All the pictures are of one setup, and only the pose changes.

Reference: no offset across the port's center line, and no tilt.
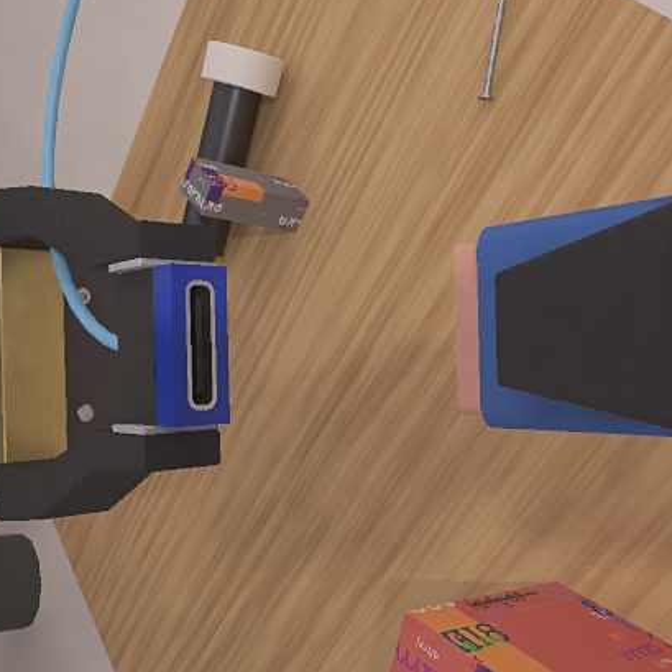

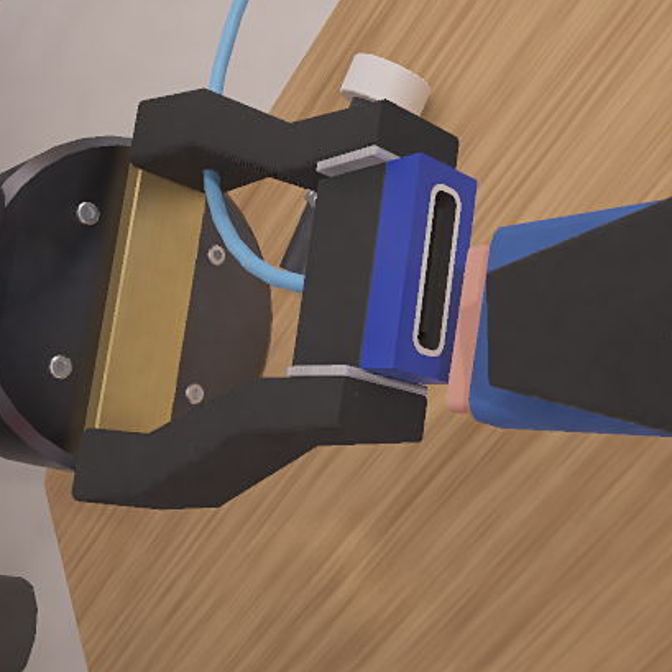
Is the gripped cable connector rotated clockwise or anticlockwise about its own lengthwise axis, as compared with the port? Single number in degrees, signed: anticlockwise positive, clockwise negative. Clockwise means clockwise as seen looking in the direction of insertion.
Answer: -2
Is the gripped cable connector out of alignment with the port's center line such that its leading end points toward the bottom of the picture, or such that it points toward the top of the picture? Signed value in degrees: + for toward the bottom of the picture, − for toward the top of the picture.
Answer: 0
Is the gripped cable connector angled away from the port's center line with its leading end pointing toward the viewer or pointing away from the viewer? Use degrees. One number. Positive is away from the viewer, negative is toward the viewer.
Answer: 0
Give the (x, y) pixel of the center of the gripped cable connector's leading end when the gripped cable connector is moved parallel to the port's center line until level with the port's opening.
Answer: [426, 332]

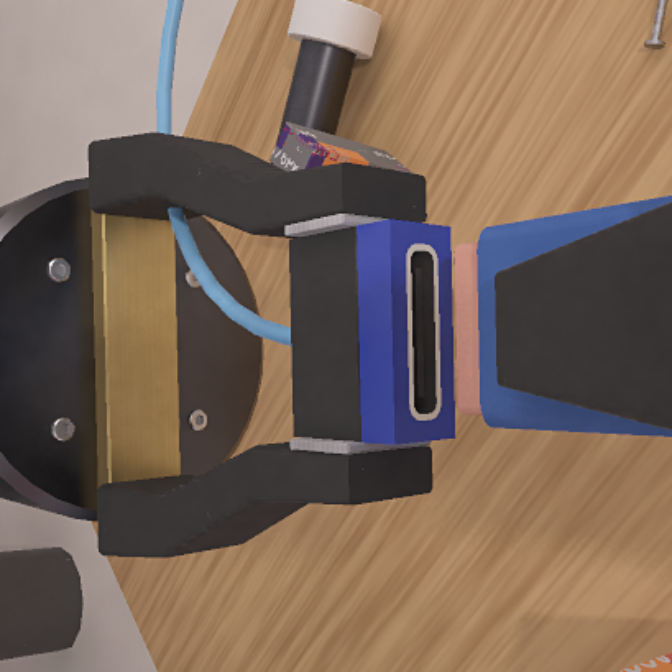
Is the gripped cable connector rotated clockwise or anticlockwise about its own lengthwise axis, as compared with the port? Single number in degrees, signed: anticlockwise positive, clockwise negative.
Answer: 0
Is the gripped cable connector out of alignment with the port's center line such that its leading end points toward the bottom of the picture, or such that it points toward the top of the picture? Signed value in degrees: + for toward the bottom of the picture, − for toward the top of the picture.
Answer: 0
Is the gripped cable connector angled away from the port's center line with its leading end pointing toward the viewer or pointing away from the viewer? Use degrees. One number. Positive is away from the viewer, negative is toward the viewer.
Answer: 0
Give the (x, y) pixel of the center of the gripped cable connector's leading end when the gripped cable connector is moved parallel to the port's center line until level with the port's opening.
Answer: [423, 332]

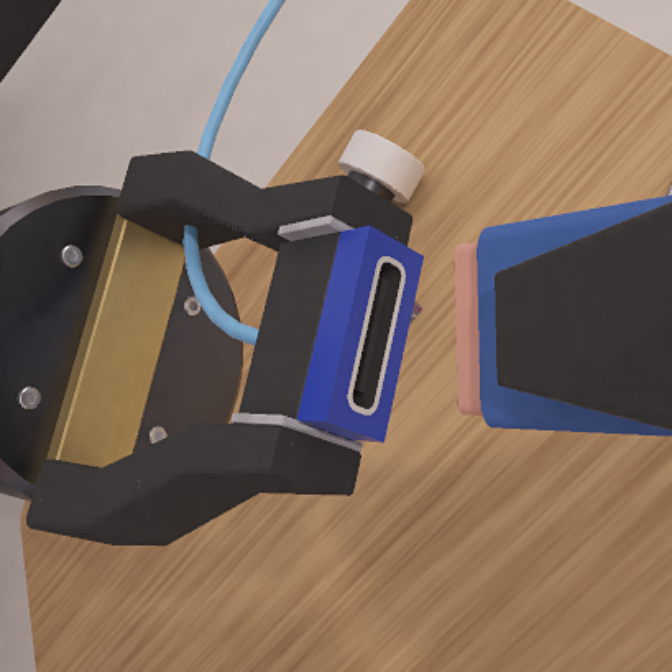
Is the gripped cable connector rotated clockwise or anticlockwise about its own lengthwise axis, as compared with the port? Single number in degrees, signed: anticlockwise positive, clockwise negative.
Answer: 19
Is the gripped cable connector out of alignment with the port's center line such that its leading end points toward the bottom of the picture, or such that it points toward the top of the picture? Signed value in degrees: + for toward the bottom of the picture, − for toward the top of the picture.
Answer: 0
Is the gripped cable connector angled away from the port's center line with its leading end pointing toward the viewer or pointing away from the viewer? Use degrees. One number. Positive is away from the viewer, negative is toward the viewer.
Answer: 0
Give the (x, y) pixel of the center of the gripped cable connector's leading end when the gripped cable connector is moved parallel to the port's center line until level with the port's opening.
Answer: [367, 335]

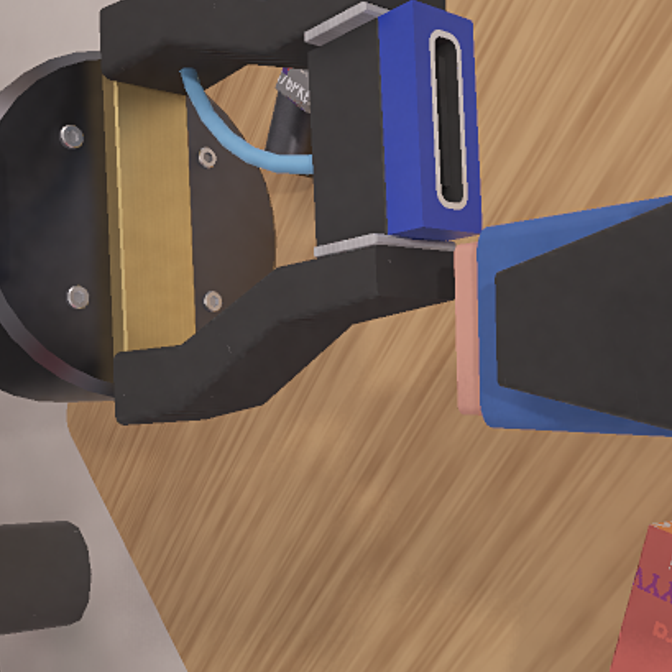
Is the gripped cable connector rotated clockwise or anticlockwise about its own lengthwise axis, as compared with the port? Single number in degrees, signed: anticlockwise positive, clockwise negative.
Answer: 0
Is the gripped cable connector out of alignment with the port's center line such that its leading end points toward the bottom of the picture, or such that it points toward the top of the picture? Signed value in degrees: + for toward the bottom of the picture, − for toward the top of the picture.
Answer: -2
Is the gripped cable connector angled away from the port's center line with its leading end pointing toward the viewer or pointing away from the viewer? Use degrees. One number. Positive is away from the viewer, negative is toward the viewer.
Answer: 1
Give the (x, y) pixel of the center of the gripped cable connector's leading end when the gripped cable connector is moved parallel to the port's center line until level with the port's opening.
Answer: [448, 331]

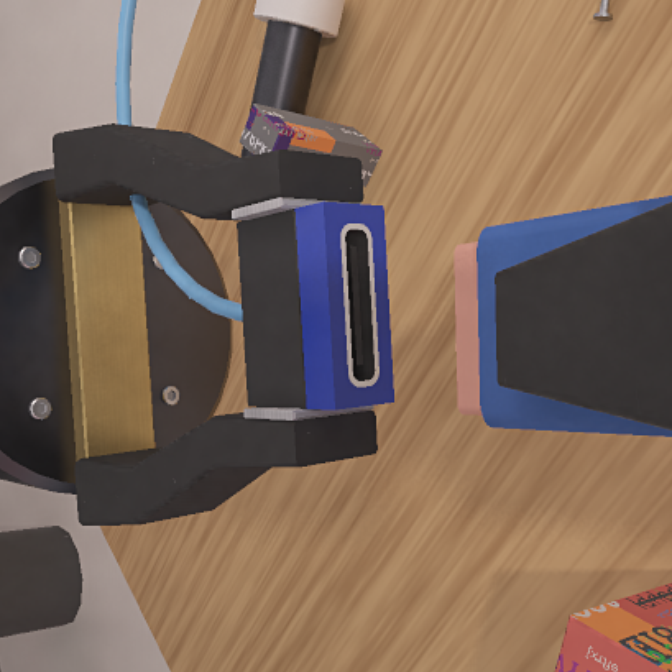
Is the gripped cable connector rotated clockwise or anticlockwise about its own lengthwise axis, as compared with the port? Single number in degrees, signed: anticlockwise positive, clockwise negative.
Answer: -3
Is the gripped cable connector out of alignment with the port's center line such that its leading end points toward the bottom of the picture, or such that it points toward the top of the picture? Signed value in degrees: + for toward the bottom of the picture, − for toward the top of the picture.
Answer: 0
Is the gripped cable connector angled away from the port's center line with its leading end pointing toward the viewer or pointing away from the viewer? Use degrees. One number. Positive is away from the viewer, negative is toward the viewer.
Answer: 0
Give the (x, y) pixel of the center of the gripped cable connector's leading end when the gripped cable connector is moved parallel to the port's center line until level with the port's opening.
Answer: [361, 335]

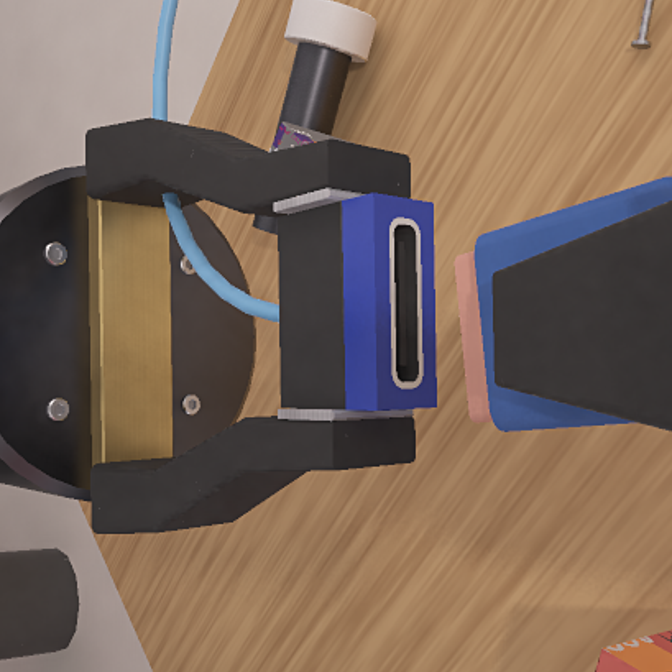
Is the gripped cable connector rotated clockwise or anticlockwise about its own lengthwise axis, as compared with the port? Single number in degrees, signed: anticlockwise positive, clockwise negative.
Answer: 1
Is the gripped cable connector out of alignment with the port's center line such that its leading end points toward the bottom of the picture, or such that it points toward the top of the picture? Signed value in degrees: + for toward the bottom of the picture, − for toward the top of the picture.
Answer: 5
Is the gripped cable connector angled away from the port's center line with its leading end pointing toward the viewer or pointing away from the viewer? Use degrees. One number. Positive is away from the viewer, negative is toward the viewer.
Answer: 3
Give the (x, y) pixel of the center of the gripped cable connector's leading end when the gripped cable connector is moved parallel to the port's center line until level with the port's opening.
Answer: [407, 342]

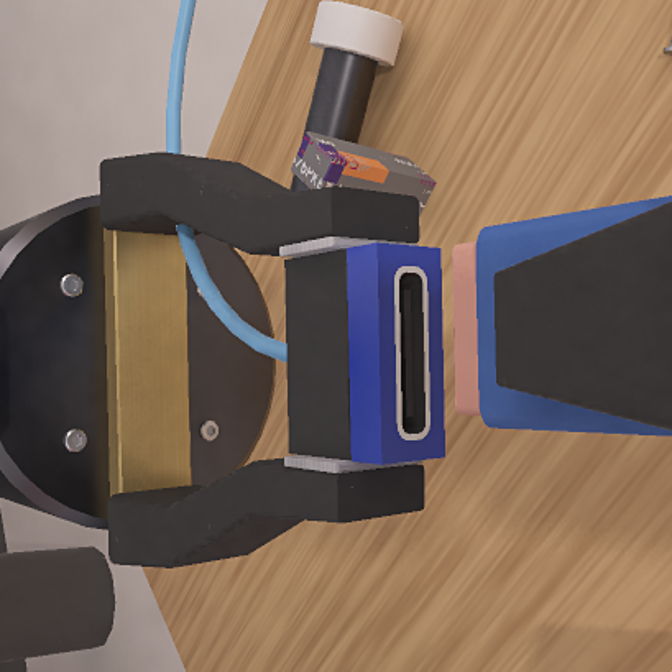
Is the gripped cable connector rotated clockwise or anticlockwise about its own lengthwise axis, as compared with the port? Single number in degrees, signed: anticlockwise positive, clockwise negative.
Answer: 0
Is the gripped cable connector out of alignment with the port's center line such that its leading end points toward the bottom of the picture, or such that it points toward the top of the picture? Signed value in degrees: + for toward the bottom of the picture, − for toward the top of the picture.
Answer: 0
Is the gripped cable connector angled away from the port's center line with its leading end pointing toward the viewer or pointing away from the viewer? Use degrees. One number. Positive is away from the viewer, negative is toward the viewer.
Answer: -4
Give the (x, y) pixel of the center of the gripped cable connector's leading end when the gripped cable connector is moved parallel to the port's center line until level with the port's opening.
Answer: [412, 332]
